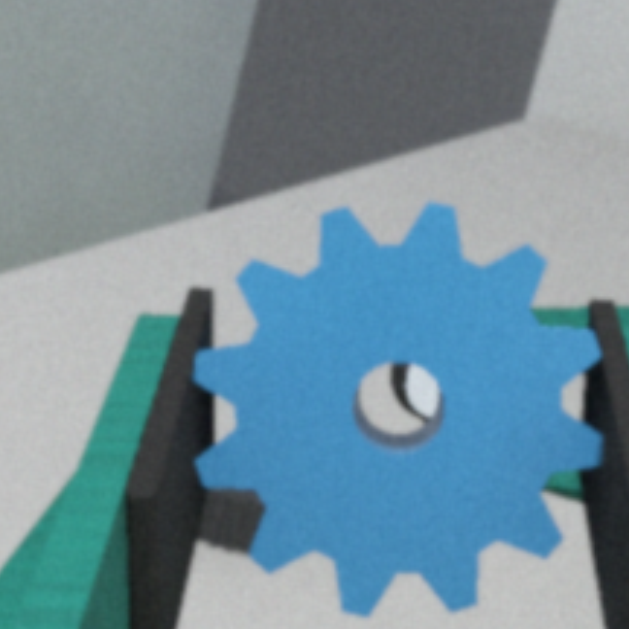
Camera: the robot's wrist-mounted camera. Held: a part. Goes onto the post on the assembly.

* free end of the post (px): (438, 386)
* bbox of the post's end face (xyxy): [406, 354, 470, 418]
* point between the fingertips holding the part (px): (399, 380)
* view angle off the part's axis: 3 degrees
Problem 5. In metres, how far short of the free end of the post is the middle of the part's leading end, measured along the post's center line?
Unclear when looking along the axis: about 0.0150 to 0.0350 m. A side view would settle it.
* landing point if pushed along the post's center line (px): (401, 384)
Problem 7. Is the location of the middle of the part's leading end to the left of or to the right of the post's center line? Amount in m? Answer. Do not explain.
left, 0.0037 m
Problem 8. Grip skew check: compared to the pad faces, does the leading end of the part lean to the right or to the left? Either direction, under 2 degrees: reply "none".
none
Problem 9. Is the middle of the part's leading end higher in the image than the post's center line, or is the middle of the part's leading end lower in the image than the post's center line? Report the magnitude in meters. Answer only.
higher, 0.0002 m
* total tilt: 0 degrees
